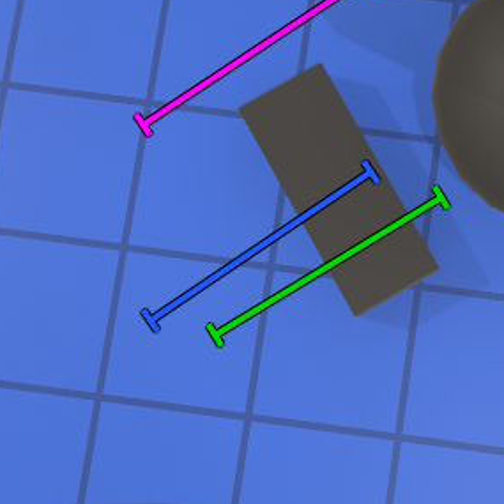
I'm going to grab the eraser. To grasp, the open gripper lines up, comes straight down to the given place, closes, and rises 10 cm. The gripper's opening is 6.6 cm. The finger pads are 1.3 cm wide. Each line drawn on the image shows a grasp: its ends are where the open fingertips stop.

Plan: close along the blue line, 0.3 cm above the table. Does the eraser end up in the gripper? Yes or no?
No
